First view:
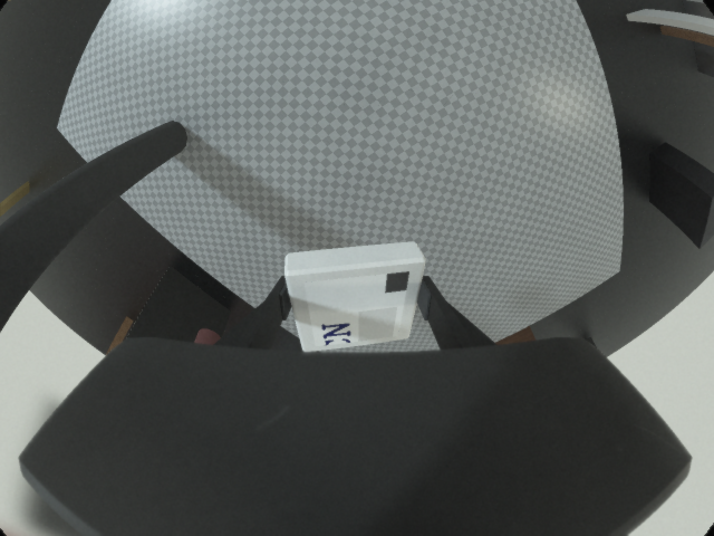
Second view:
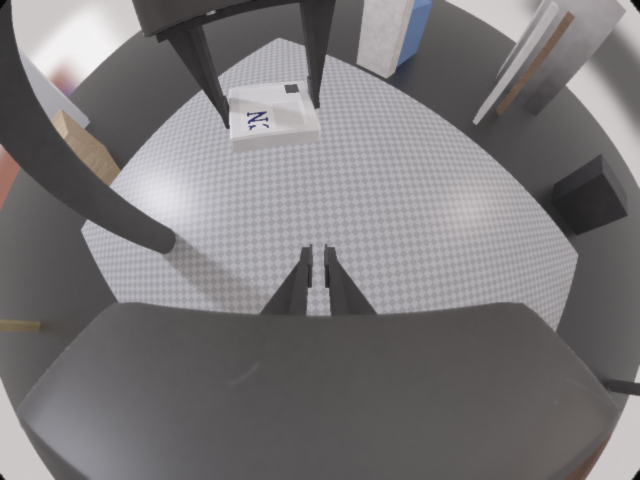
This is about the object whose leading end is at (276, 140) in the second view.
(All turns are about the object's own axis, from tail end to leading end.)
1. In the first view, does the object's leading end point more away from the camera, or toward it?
Away

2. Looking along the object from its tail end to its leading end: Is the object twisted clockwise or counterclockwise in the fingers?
Counterclockwise

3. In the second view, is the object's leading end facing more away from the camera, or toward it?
Toward

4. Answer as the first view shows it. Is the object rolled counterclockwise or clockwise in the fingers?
Counterclockwise
